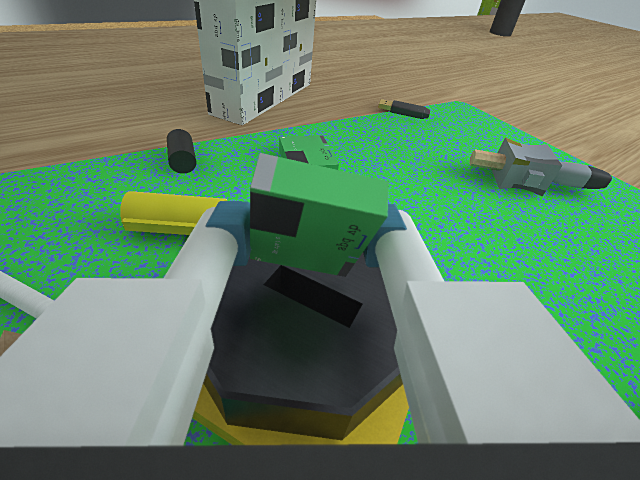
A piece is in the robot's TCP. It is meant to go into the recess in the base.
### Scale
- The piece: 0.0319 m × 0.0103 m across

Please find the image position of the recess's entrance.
(312, 294)
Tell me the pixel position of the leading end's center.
(300, 254)
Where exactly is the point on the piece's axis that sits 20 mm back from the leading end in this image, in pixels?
(309, 225)
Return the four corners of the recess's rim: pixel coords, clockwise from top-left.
(281, 264), (363, 303), (349, 328), (263, 284)
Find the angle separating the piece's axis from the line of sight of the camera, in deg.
25
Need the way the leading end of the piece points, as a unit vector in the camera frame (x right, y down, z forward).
[-0.18, 0.44, 0.88]
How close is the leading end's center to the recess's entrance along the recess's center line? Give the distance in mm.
10.7 mm
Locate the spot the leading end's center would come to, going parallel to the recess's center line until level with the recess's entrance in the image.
(299, 275)
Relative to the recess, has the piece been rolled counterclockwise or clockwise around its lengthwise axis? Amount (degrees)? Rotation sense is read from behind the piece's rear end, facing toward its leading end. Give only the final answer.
24° counterclockwise
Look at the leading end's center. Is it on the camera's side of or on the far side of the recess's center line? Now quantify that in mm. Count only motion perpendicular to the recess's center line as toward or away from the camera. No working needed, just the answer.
7.8 mm to the far side
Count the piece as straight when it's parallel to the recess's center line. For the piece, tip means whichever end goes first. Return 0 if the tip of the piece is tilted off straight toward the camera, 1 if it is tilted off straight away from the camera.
1
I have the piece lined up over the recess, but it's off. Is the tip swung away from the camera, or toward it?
Away from the camera.
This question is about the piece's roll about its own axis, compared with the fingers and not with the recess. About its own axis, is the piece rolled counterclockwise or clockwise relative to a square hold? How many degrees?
7° clockwise
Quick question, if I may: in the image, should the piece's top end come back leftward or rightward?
It should come back 6° leftward.
